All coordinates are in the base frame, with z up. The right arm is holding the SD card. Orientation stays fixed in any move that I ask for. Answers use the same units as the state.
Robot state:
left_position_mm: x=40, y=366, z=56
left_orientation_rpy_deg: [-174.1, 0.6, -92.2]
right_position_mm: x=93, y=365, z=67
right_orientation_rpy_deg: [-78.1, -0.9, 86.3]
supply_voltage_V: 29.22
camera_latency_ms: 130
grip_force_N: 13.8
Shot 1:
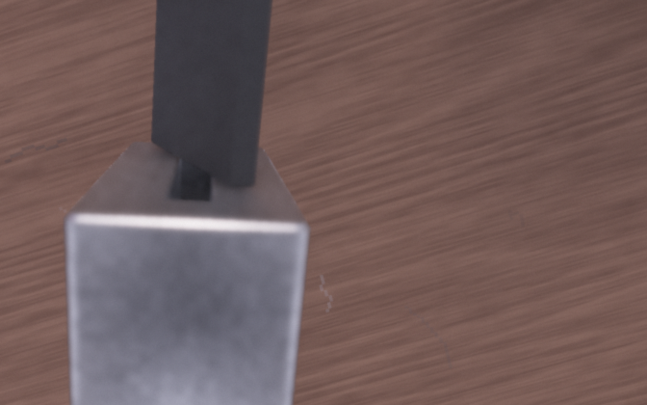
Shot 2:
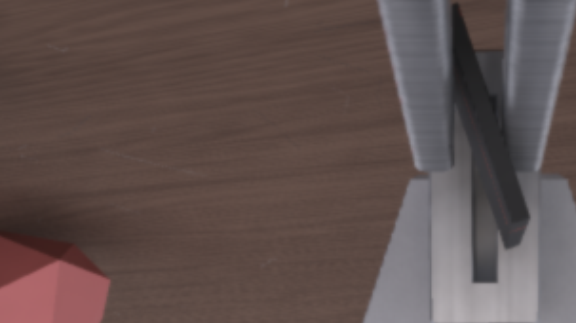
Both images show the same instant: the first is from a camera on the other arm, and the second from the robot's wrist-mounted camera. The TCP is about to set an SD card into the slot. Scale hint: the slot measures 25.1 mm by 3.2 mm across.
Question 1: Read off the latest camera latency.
130 ms

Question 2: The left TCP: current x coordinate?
40
